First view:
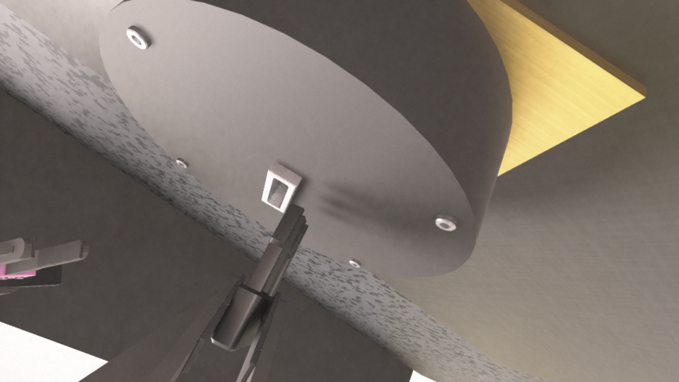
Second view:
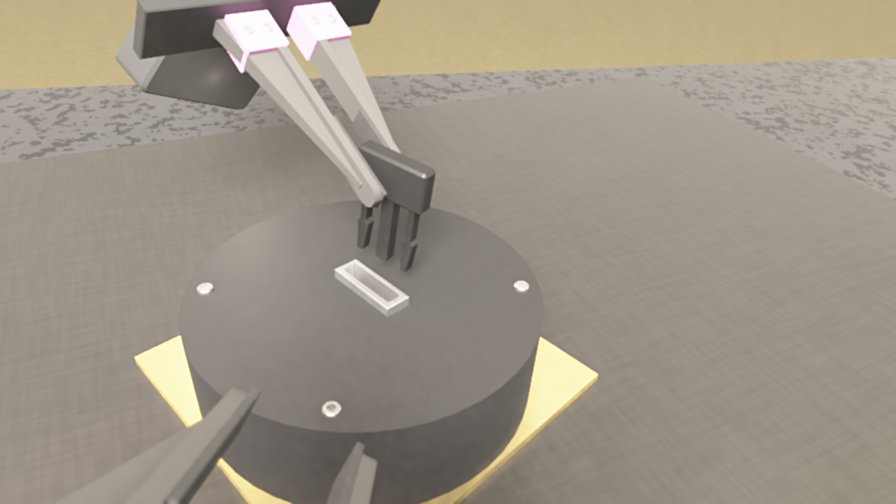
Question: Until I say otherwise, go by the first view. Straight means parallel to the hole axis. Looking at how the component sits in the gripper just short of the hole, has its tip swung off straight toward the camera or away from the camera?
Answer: Its tip has swung 5° toward the camera.
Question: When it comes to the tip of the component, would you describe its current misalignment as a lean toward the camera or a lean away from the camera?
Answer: Toward
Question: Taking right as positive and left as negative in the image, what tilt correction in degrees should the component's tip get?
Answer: 3°
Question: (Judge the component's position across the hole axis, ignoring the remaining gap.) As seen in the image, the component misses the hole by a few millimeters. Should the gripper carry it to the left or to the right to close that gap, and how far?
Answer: To the left, 11.1 mm
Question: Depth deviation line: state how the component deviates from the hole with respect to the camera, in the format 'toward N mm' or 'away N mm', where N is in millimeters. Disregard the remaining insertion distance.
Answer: toward 5.7 mm
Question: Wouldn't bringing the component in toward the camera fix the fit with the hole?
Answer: No
